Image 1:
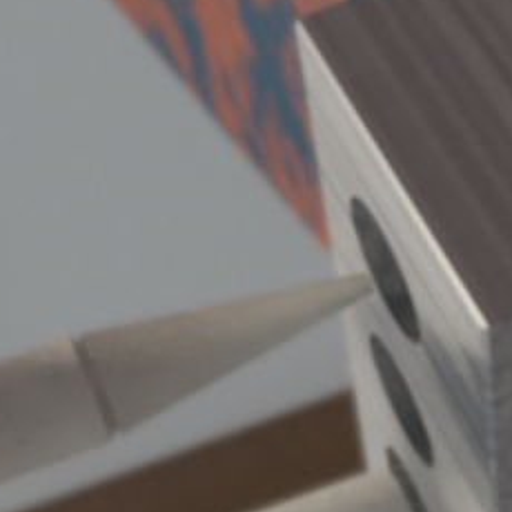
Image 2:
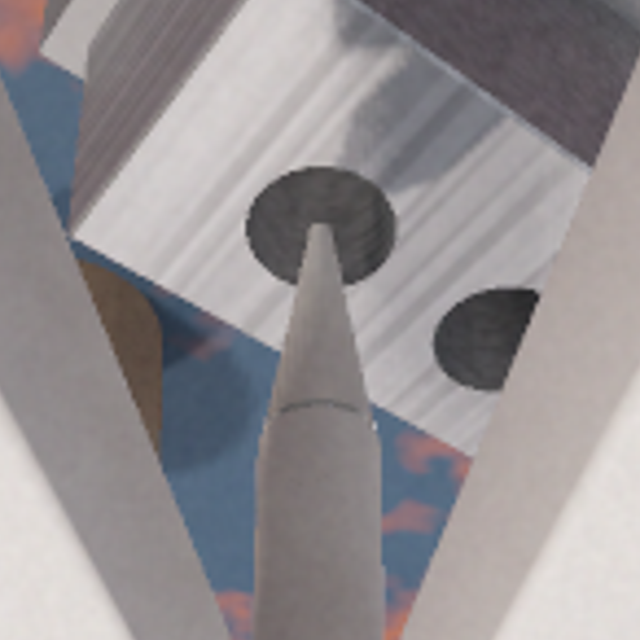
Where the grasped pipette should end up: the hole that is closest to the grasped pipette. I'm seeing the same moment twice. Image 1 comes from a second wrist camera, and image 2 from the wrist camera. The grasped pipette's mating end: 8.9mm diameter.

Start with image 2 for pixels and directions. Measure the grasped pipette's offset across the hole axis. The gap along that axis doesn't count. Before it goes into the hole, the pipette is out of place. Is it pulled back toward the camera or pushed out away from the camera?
Pulled back
